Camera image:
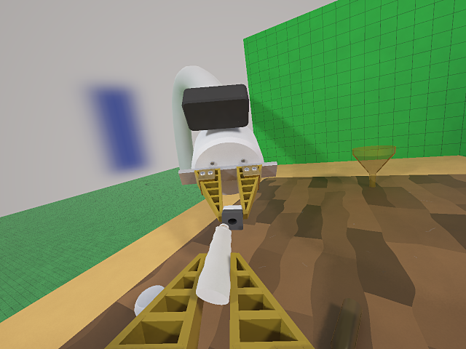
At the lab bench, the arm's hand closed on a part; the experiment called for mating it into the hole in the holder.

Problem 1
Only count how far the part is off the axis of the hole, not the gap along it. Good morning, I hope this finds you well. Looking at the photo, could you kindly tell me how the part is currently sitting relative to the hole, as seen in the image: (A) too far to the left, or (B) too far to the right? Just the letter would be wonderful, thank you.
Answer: A
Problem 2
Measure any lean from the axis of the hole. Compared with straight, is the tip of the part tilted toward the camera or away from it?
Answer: The tip is tilted 7° away from the camera.
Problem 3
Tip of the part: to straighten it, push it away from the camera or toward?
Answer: Toward
